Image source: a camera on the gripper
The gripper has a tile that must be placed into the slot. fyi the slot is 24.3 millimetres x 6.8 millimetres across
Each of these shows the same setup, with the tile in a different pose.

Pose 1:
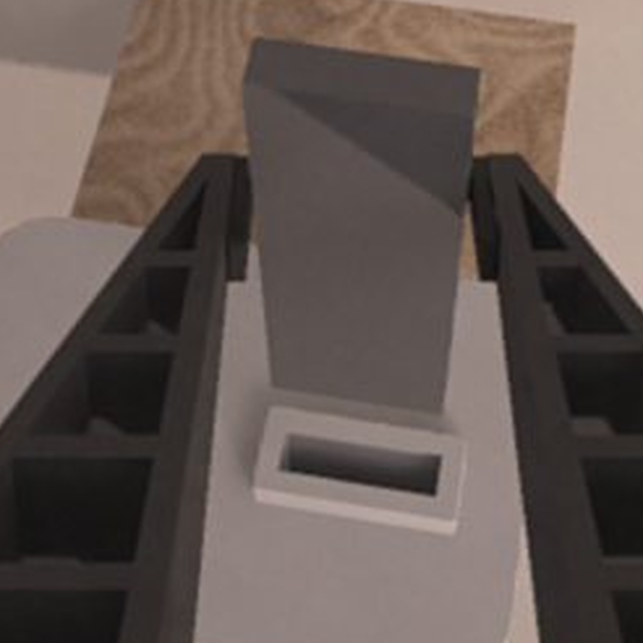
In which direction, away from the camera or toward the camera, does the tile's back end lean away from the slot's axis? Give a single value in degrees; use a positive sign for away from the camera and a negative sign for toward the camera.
0

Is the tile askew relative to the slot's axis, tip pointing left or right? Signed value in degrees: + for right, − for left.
0

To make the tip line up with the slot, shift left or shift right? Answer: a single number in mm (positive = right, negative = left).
0.2

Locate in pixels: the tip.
(360, 381)

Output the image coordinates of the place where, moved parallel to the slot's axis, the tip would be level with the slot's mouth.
(359, 462)

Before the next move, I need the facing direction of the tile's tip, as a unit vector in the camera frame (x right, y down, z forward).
[0.00, 0.58, 0.81]

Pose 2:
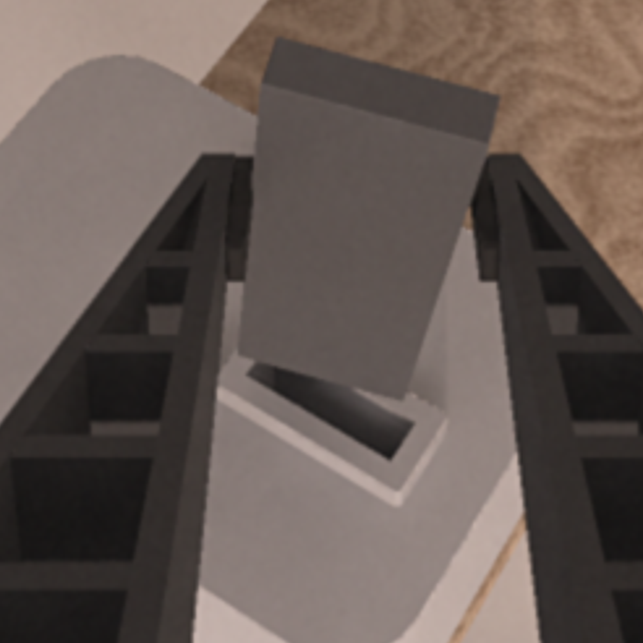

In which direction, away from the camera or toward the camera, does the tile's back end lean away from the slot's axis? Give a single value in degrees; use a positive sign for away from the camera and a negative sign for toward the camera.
-4

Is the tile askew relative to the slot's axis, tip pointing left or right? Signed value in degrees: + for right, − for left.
-5

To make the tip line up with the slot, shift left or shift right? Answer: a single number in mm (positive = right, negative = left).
0.5

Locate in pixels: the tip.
(325, 358)

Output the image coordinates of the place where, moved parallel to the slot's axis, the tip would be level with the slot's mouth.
(326, 379)

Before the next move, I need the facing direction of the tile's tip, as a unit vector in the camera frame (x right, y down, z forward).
[-0.09, 0.53, 0.85]

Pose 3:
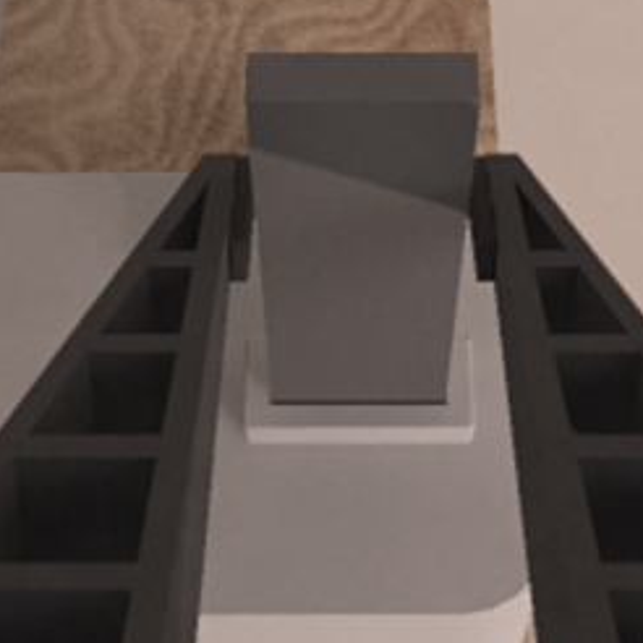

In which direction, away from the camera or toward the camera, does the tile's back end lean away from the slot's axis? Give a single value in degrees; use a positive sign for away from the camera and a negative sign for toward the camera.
0

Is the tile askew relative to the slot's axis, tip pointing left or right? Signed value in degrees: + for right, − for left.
0

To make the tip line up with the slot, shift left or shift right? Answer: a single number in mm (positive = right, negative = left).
0.0

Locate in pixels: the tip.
(358, 380)

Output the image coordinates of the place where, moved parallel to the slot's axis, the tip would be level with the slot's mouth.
(358, 381)

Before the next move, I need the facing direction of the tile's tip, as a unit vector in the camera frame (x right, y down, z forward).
[0.00, 0.58, 0.81]

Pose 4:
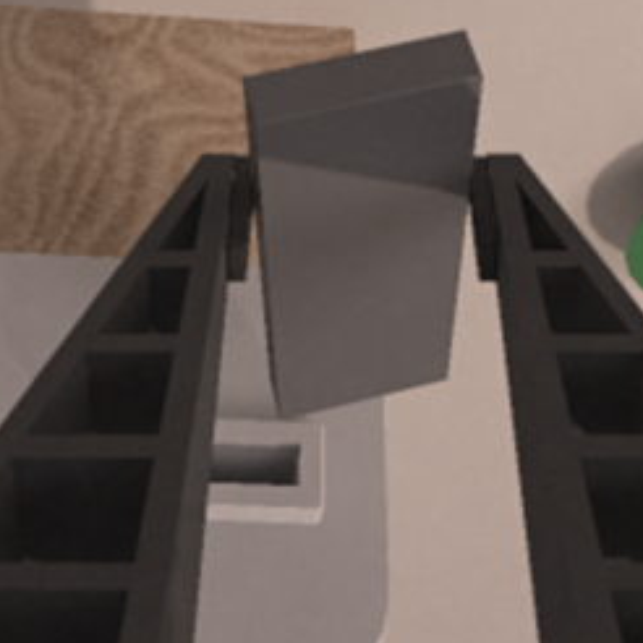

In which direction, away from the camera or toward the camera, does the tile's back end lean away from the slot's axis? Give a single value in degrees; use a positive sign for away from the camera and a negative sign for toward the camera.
-4

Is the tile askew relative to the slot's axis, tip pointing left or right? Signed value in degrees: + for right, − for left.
6

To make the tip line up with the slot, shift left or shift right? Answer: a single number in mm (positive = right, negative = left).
-17.8

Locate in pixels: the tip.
(358, 380)

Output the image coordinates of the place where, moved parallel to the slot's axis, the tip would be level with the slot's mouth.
(341, 451)

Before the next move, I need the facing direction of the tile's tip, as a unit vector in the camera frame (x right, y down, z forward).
[0.00, 0.58, 0.81]

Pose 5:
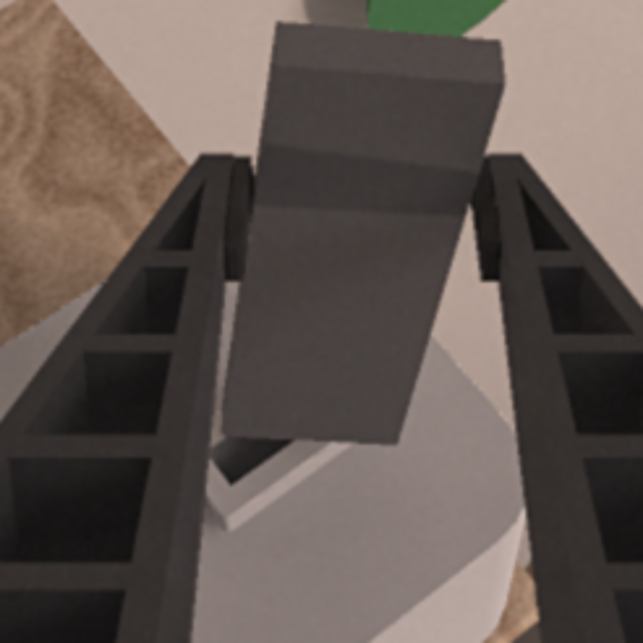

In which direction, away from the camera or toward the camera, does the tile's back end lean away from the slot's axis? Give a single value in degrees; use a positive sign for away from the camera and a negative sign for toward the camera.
6

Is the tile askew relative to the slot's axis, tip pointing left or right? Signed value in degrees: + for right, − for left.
-8

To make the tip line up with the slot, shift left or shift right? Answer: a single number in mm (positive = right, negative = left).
-2.9

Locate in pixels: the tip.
(309, 421)

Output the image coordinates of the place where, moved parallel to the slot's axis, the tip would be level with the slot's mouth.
(311, 444)

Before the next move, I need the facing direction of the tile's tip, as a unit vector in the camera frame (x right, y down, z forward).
[-0.13, 0.68, 0.72]

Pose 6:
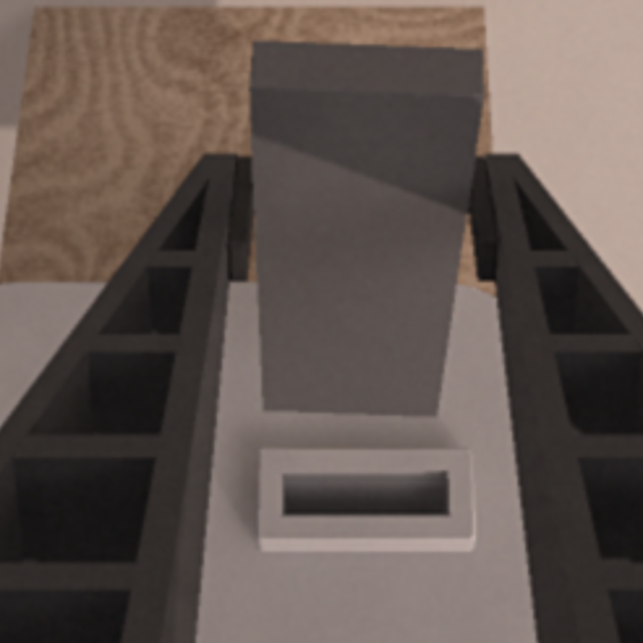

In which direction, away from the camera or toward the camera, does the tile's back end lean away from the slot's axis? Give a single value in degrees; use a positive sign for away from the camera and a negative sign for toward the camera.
2

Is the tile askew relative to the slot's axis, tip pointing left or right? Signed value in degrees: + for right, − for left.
-1

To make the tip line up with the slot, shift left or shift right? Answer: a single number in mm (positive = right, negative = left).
2.3

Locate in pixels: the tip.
(350, 393)

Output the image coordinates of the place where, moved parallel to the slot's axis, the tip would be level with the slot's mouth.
(350, 453)

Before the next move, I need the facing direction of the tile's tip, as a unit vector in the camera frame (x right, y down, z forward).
[-0.02, 0.61, 0.79]

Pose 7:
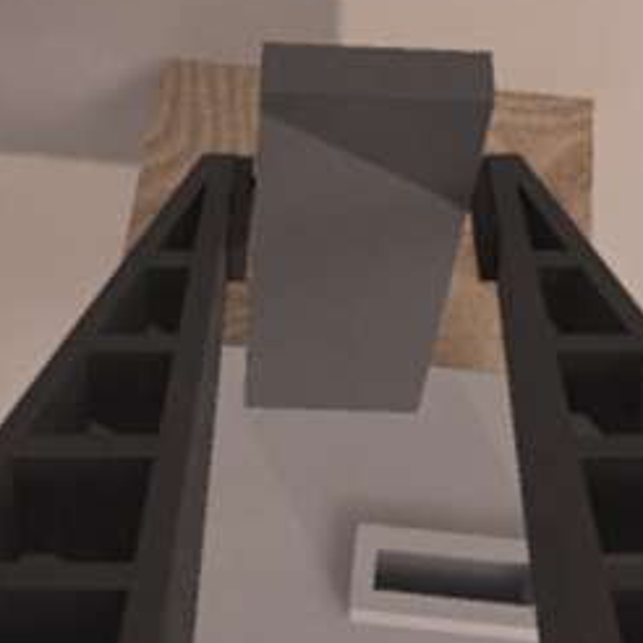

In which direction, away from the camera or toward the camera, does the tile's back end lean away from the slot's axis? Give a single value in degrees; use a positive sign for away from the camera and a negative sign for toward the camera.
2

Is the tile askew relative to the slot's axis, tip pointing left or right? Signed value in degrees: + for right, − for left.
-3

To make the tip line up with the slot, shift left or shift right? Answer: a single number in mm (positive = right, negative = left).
20.7

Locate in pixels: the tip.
(331, 390)

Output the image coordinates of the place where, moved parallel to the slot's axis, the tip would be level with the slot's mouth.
(328, 499)

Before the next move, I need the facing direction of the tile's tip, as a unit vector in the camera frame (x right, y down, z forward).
[-0.07, 0.61, 0.79]

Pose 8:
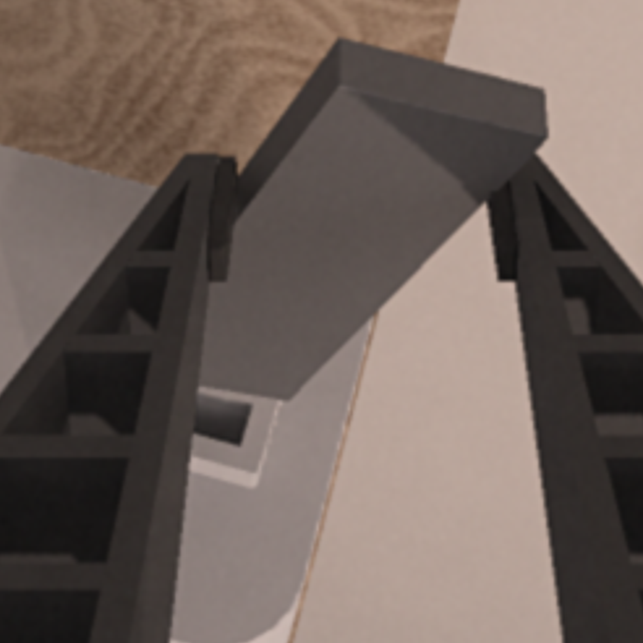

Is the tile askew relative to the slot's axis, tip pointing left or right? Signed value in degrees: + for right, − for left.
-17

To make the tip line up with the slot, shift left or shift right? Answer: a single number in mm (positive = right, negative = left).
-5.3

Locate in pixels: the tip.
(207, 366)

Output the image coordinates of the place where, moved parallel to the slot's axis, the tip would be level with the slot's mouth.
(202, 413)

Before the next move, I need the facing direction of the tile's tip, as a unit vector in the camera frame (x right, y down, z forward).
[-0.39, 0.53, 0.75]
